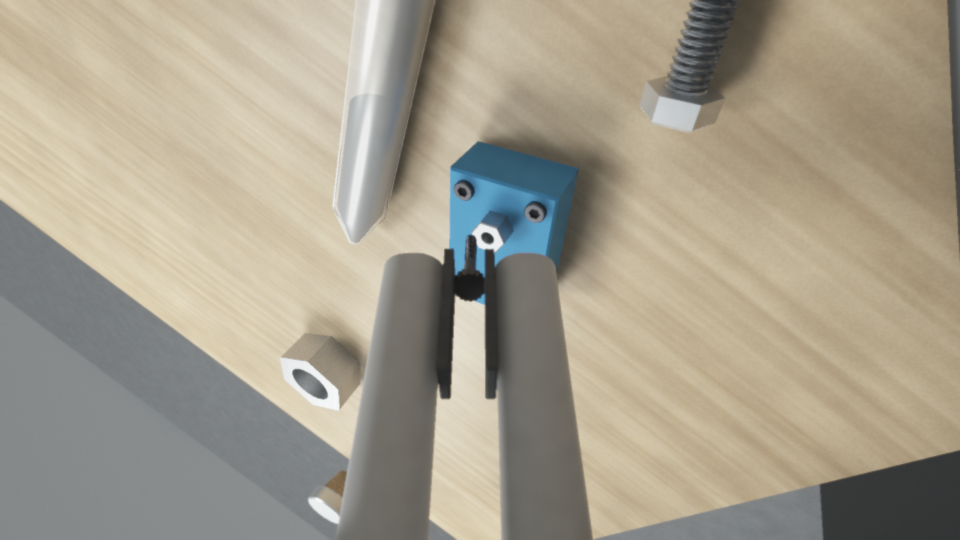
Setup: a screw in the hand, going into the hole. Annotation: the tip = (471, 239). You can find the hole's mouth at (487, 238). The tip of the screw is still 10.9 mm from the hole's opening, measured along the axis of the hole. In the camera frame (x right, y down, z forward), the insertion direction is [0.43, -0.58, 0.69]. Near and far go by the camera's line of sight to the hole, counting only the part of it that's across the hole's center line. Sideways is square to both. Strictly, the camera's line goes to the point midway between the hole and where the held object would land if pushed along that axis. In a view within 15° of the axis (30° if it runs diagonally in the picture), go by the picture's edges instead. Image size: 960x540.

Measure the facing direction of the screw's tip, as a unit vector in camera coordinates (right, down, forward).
[0.00, -0.46, 0.89]

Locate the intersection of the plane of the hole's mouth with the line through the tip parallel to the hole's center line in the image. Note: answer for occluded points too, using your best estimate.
(488, 218)

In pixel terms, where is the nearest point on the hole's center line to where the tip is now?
(470, 259)

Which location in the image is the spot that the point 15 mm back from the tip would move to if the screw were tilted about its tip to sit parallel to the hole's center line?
(444, 272)

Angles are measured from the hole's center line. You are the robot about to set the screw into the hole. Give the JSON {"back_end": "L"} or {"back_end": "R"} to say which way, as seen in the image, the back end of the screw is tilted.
{"back_end": "R"}

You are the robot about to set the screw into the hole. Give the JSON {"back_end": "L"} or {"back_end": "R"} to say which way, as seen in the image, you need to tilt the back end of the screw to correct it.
{"back_end": "L"}

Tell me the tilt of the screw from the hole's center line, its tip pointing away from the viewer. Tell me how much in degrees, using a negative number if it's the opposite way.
24

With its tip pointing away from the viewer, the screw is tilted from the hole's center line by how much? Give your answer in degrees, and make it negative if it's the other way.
24

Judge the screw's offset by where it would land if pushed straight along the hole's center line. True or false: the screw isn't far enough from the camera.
True

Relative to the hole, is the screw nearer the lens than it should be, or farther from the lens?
Nearer
